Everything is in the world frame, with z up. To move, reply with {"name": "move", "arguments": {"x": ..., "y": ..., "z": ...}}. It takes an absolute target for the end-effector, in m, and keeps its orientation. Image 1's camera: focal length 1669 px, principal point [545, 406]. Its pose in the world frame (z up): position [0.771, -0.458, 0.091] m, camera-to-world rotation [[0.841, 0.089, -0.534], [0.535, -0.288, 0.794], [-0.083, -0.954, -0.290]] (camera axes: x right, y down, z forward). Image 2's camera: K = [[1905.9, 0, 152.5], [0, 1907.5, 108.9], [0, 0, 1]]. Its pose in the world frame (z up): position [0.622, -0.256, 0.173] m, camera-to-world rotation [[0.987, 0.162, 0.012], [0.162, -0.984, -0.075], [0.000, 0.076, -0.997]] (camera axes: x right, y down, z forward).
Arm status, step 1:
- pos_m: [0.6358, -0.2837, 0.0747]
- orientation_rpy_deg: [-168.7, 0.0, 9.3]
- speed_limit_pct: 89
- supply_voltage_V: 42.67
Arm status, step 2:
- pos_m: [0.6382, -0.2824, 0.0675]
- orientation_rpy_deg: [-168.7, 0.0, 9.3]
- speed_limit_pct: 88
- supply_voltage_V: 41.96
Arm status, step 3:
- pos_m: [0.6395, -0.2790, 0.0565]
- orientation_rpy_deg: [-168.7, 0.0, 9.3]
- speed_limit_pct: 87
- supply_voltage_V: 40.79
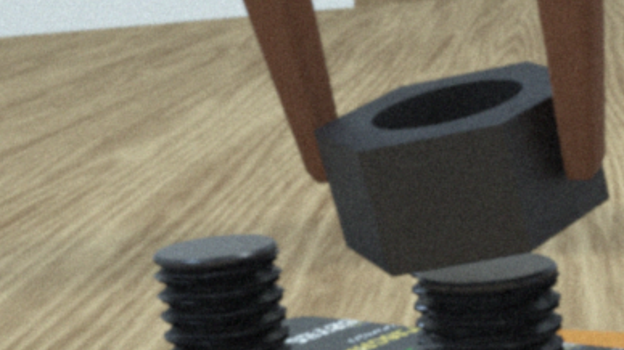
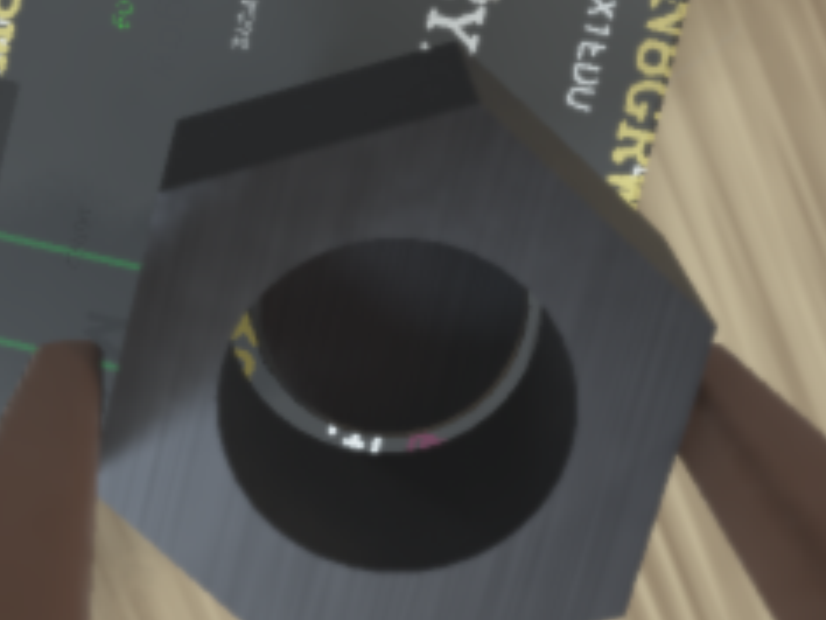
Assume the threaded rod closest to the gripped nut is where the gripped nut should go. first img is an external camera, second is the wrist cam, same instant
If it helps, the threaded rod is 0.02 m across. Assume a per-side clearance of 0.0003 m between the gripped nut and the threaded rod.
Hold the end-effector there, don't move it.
{"name": "move", "arguments": {"x": 0.6395, "y": -0.2790, "z": 0.0565}}
